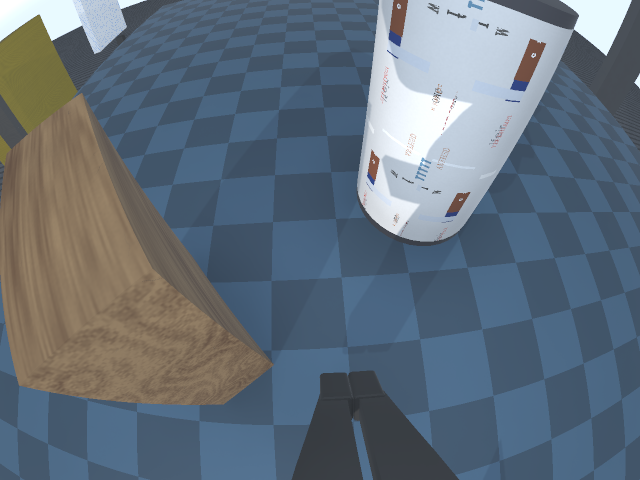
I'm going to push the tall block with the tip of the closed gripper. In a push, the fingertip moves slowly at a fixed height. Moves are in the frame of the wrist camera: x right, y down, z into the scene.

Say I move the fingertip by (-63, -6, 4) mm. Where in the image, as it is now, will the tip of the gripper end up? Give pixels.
(192, 357)

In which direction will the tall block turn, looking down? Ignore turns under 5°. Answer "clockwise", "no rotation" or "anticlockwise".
clockwise

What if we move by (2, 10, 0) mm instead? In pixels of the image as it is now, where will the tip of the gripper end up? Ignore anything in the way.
(350, 404)

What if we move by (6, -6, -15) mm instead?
(371, 388)

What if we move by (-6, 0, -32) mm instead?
(336, 431)

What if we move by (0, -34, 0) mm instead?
(349, 299)
